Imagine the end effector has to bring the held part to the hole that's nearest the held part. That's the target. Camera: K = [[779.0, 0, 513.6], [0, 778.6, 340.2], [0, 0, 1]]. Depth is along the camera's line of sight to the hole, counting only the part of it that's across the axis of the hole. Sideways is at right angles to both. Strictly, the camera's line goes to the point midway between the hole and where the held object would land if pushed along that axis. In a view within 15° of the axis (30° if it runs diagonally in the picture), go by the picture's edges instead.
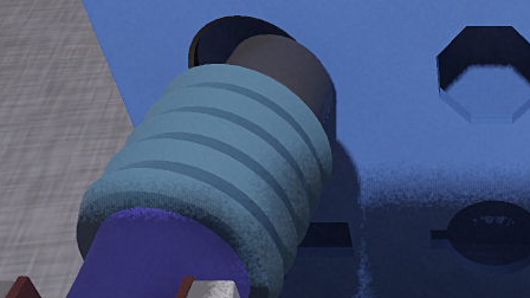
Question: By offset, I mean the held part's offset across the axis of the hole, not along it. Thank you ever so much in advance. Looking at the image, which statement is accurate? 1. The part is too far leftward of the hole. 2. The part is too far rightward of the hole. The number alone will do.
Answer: 2
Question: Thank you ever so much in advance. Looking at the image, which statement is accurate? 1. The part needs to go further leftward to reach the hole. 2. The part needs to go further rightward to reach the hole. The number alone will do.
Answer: 1
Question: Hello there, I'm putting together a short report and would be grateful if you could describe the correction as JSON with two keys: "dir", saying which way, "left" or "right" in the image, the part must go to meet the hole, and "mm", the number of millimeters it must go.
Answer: {"dir": "left", "mm": 4.6}
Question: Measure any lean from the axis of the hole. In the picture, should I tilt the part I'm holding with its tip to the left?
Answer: Yes
